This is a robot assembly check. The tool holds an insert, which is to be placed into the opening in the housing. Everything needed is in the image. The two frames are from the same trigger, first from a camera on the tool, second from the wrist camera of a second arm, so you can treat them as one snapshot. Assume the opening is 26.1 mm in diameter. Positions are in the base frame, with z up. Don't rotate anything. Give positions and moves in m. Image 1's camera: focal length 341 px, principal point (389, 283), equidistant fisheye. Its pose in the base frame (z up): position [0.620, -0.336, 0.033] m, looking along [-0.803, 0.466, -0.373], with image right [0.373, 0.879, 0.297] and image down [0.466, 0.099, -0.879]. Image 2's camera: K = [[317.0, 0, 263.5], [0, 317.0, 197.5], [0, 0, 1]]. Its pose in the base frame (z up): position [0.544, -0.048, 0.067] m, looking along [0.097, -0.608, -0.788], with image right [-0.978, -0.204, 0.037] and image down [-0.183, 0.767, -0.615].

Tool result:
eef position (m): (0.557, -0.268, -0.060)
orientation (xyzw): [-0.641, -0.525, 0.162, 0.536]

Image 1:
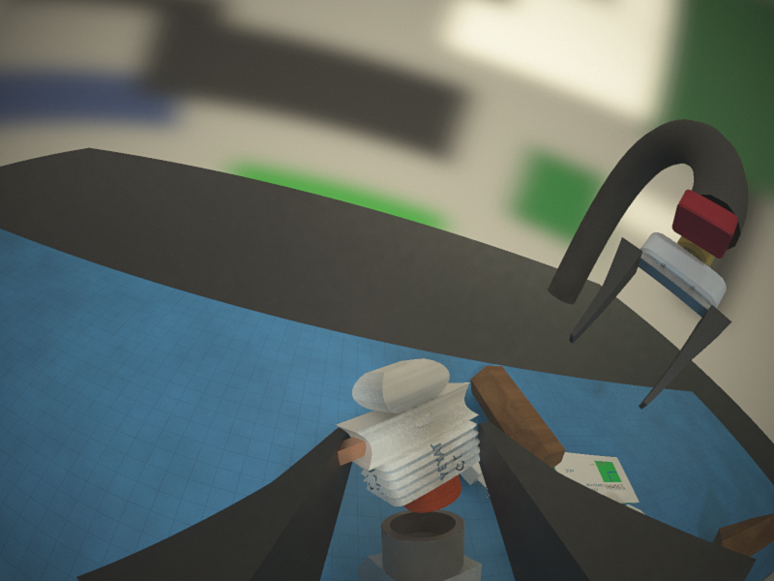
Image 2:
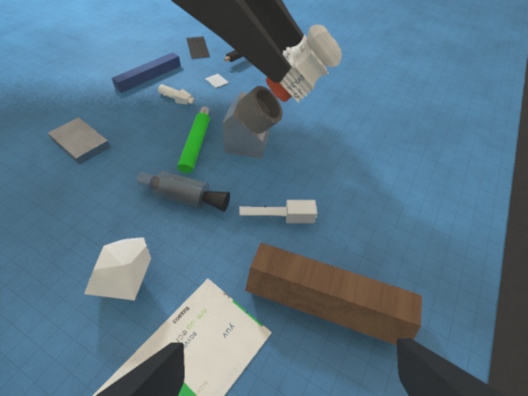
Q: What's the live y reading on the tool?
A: -0.268
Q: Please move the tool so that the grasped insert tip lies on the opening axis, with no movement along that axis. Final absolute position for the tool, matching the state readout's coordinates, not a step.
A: (0.553, -0.269, -0.064)
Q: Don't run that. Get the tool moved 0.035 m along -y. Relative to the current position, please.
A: (0.000, -0.035, 0.000)
